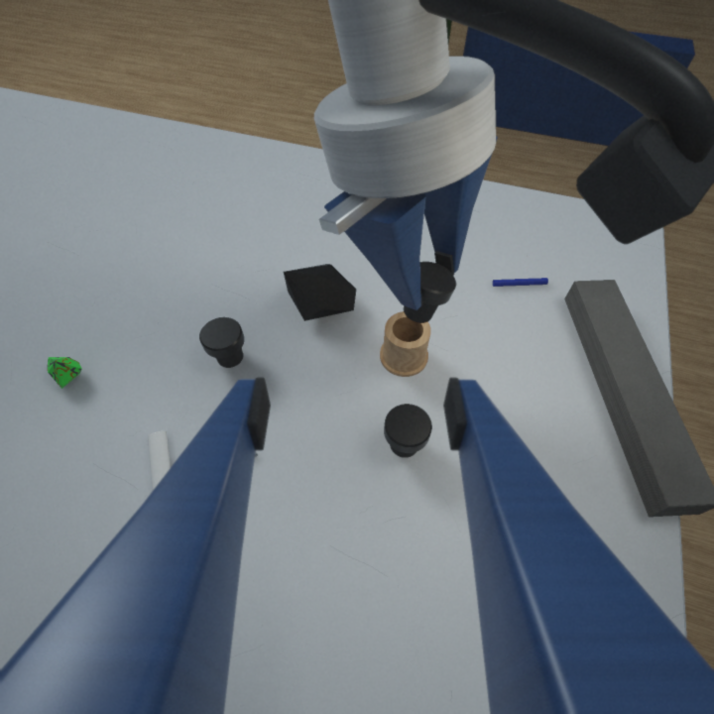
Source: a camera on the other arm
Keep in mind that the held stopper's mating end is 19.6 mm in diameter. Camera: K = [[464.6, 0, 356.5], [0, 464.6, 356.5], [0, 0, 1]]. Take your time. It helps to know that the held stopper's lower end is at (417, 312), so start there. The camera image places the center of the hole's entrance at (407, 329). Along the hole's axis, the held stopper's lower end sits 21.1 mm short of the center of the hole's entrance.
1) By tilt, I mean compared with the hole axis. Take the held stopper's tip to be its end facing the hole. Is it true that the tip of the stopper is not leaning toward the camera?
No
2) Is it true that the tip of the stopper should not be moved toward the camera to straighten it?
Yes
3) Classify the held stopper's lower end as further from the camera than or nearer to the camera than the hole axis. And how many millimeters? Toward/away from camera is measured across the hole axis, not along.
nearer, 2 mm
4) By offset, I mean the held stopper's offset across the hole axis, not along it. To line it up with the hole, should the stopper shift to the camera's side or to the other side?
the other side
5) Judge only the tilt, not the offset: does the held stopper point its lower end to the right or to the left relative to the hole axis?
left
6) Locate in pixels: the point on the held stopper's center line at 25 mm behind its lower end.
(431, 280)
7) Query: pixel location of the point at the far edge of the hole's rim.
(409, 317)
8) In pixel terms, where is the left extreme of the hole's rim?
(392, 326)
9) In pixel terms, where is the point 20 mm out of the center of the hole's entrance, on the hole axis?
(410, 309)
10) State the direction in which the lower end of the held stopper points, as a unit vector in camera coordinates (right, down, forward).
[-0.22, 0.64, 0.73]
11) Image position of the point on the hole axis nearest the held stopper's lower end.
(410, 308)
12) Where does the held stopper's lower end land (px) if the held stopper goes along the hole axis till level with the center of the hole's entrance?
(414, 332)
